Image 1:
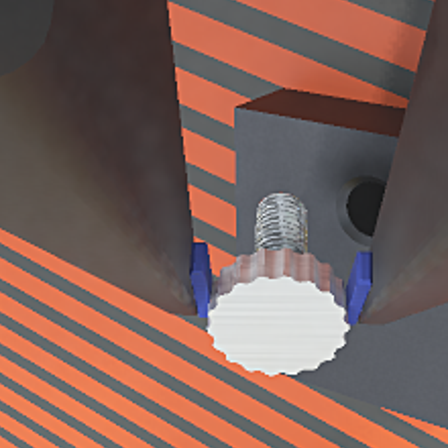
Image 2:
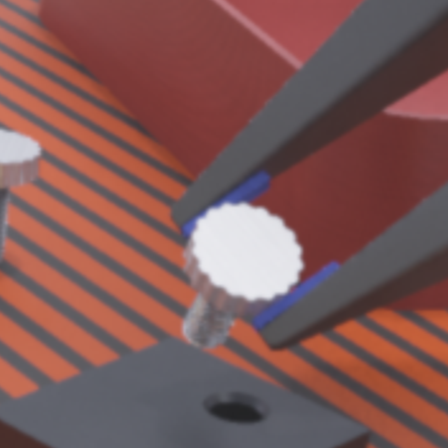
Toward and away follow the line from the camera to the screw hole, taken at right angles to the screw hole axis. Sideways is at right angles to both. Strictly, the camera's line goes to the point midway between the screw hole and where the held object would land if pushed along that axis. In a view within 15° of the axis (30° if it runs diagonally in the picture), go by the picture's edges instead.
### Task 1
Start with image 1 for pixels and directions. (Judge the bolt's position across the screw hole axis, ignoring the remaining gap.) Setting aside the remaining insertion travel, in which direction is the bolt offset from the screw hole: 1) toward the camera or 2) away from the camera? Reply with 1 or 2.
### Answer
2
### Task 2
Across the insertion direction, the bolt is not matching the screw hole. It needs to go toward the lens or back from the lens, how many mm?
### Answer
Toward the lens, 7.0 mm.
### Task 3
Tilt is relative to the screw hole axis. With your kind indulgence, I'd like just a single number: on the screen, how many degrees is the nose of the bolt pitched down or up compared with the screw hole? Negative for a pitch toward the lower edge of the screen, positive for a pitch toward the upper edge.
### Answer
+31°
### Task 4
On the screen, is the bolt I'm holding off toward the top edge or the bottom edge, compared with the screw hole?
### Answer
top
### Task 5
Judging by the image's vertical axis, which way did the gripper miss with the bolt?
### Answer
Up
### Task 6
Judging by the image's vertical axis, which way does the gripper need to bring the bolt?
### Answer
Down
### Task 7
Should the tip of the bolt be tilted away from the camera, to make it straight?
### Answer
No
